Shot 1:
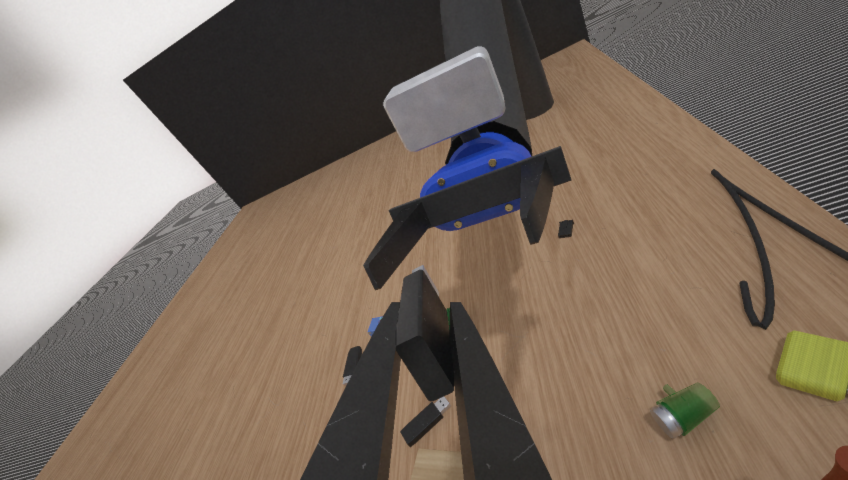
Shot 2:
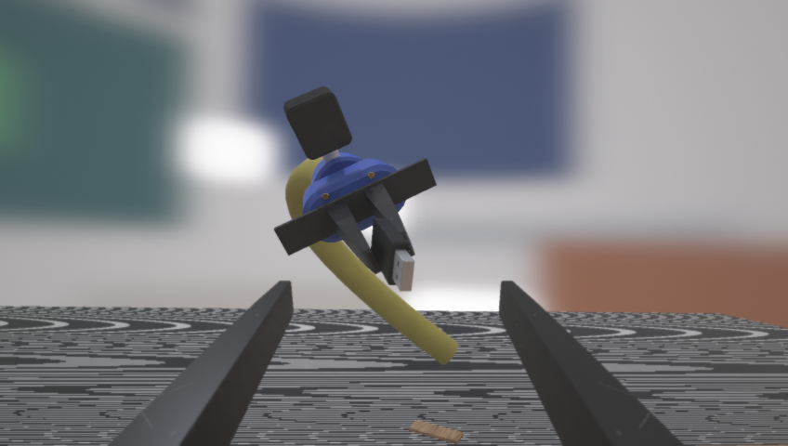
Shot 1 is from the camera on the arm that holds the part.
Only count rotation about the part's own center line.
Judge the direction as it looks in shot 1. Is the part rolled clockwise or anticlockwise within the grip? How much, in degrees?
anticlockwise, 28.5°
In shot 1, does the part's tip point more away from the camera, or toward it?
away
